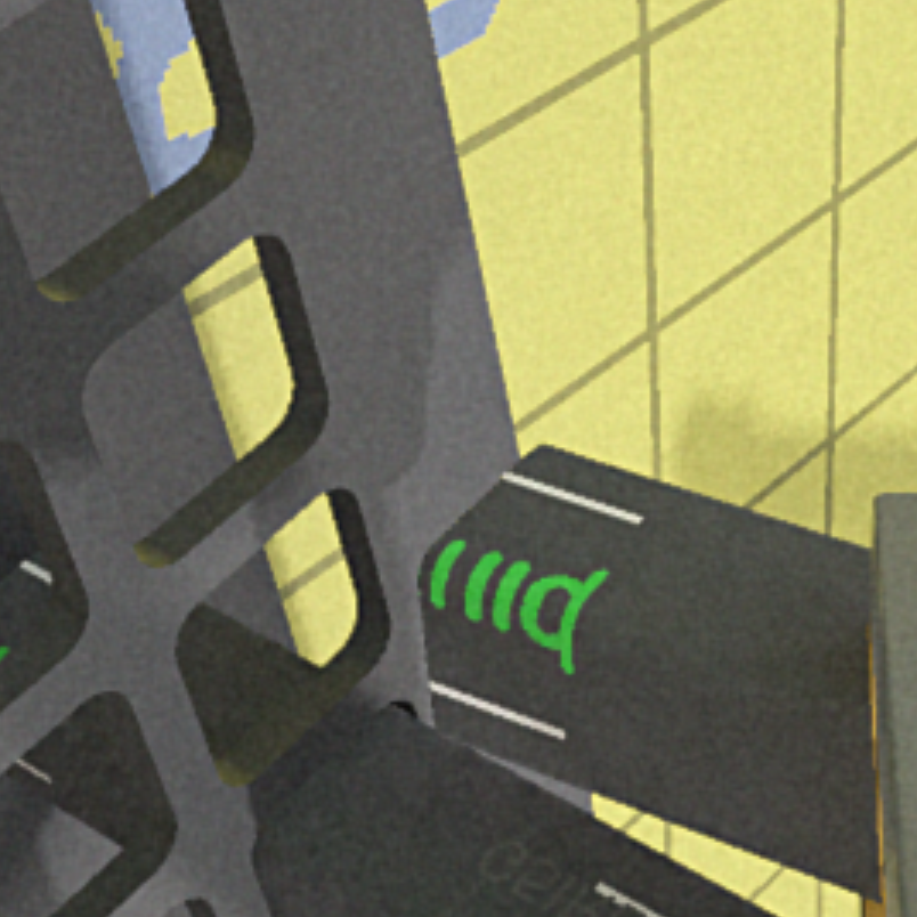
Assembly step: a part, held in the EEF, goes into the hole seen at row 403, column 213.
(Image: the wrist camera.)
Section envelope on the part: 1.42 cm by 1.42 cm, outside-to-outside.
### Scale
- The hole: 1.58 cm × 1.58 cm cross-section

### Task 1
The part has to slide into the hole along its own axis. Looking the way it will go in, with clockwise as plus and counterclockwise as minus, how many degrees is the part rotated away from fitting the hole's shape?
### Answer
+8°
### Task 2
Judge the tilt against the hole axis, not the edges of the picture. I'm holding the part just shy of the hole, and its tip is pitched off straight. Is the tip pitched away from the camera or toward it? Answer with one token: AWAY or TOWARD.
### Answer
TOWARD
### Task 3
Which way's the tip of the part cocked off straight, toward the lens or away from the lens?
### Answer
Toward
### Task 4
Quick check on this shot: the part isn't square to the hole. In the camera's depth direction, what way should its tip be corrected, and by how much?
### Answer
Away from the camera, 5°
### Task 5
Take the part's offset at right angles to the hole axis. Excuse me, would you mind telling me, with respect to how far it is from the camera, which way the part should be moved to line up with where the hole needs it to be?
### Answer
Nearer the camera
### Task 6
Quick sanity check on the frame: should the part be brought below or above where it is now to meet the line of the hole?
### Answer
Above
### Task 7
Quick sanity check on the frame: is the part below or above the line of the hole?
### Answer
Below
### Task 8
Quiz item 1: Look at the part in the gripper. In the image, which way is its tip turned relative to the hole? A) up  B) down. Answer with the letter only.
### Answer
B
